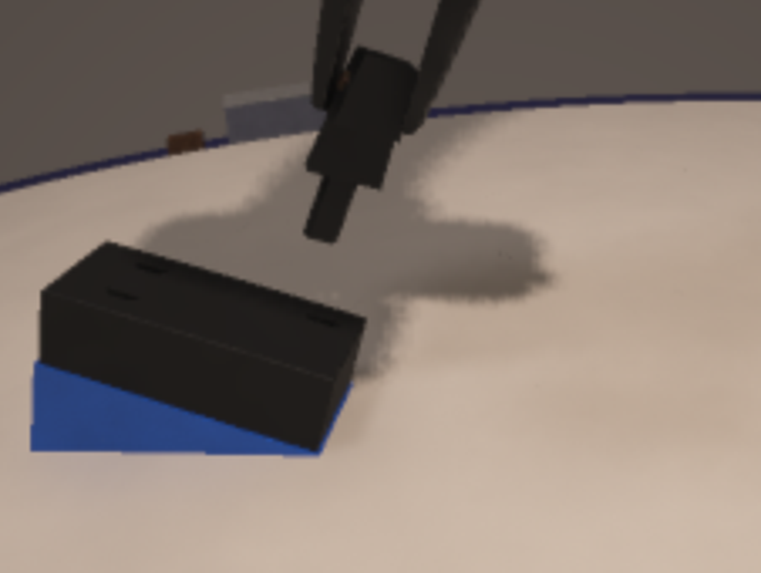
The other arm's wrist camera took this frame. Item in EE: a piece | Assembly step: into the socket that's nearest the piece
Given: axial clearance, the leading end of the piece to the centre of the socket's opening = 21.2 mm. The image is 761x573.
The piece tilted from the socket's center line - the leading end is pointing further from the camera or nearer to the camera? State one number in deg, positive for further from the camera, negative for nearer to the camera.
-3

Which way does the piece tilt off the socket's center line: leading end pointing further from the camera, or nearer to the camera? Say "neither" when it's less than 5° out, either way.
neither

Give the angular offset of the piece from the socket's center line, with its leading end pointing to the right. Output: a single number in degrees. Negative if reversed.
-5

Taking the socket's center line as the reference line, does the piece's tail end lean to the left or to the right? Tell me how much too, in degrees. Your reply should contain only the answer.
5° right

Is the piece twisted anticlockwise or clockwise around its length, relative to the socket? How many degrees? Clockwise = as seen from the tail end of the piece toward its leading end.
Hard to tell from this view: probably between 15° anticlockwise and 58° anticlockwise. A closer look or another angle would help.

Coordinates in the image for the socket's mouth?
(321, 320)

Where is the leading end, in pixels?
(320, 240)

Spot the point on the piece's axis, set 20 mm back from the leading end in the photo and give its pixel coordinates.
(347, 164)

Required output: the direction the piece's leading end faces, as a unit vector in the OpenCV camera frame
[-0.37, 0.77, 0.51]

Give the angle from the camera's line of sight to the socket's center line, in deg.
62

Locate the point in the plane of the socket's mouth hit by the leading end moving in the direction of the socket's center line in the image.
(302, 315)
